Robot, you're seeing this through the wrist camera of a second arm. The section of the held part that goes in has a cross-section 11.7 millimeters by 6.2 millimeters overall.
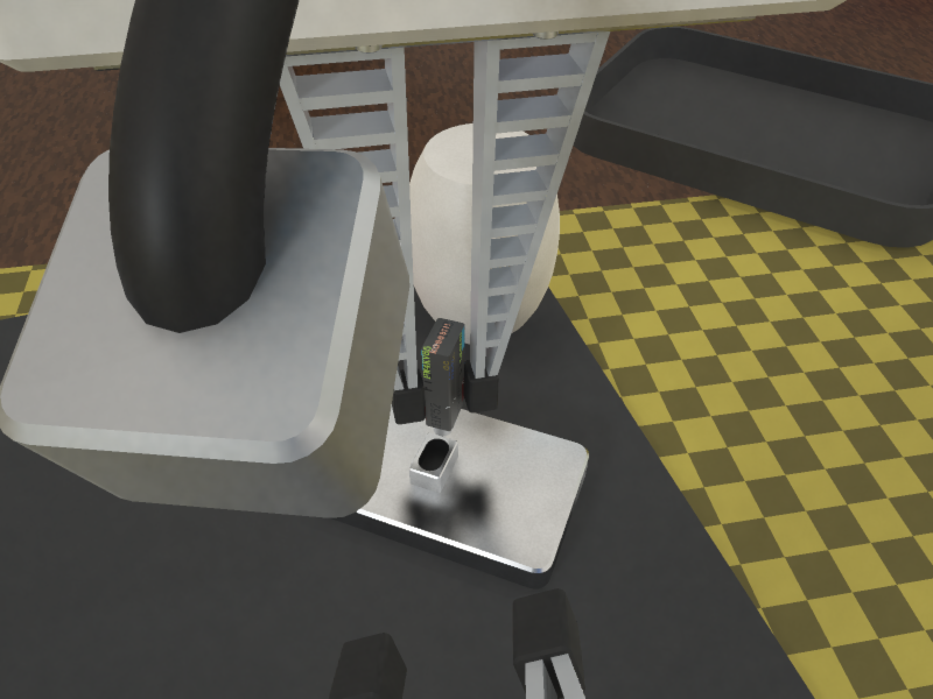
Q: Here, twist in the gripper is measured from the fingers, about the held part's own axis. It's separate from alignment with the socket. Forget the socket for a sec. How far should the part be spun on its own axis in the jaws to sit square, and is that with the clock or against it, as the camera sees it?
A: 30.9 degrees against the clock
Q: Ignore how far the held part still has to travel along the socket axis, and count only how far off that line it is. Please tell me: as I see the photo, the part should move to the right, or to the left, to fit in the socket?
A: To the left
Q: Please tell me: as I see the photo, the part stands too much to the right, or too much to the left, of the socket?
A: Too much to the right
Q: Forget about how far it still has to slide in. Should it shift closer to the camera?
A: Yes
